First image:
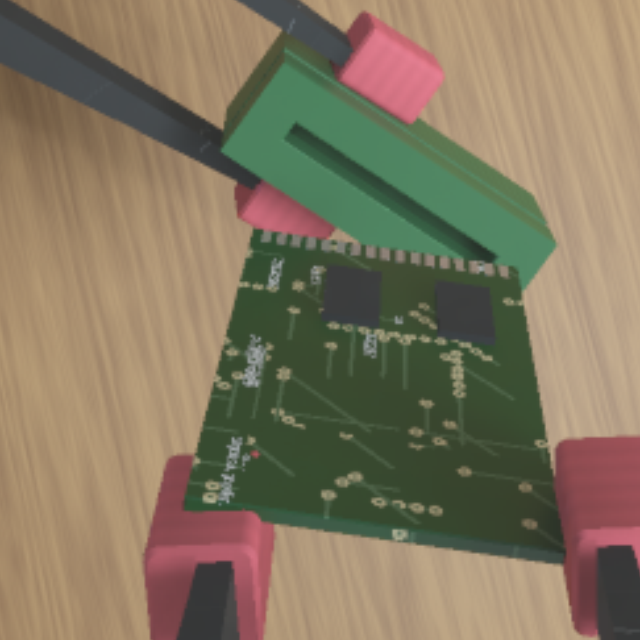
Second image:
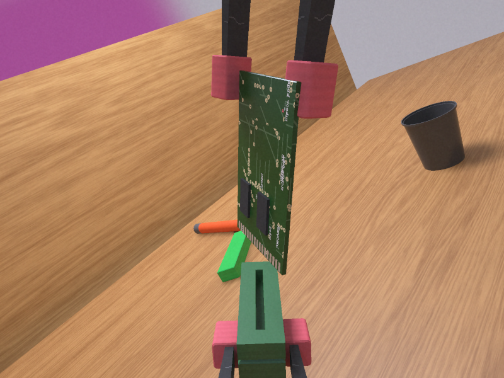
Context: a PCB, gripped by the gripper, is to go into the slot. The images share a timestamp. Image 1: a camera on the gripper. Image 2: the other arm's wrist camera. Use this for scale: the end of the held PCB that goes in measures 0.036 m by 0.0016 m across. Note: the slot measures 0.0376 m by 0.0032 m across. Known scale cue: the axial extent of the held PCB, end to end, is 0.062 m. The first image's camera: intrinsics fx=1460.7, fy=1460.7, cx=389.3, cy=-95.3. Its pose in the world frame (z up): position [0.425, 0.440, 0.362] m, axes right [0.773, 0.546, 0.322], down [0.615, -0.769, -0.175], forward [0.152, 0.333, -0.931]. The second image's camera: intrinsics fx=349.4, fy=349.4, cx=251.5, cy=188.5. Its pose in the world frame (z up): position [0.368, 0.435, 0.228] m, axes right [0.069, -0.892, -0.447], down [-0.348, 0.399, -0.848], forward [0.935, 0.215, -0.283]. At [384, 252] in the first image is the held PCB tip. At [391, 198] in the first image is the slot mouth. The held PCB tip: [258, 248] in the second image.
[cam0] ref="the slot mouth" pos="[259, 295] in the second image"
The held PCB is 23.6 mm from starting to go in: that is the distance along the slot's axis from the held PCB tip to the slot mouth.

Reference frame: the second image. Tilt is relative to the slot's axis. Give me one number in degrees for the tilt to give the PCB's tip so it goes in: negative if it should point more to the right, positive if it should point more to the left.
-4°

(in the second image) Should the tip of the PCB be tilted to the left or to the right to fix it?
The tip should be tilted to the right.

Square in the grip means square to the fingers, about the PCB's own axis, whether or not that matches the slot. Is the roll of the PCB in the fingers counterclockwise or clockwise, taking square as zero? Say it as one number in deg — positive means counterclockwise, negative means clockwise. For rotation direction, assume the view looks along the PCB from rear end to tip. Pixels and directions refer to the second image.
-11

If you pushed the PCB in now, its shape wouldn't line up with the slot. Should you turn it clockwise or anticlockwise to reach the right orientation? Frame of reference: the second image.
Turn it clockwise.

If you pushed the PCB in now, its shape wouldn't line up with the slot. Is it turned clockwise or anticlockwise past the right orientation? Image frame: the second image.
It's turned anticlockwise past it.

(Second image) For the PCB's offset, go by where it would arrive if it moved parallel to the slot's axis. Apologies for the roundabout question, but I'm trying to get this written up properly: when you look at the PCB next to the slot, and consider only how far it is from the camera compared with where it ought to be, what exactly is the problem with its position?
It's too close to the camera

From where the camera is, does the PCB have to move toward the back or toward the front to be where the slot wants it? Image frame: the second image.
back

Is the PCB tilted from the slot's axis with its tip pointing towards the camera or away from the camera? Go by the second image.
Away

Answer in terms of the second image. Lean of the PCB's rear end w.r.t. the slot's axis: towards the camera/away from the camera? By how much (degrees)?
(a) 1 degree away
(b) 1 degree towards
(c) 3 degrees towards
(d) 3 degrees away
c

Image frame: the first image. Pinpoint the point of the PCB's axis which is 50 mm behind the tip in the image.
[377, 459]

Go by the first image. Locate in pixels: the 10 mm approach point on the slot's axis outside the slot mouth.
[396, 223]

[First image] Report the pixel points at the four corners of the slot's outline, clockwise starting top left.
[295, 122], [497, 256], [485, 273], [282, 139]

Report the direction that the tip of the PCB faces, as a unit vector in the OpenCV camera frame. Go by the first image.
[0.01, -0.18, 0.98]

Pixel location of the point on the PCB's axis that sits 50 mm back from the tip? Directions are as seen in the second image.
[264, 115]

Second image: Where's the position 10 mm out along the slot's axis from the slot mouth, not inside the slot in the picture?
[258, 274]

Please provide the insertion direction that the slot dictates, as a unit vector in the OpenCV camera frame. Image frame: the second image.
[0.05, 0.94, 0.35]

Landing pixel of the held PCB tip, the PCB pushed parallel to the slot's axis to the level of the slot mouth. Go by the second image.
[261, 300]

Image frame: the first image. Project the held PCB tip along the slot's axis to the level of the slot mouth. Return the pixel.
[374, 192]
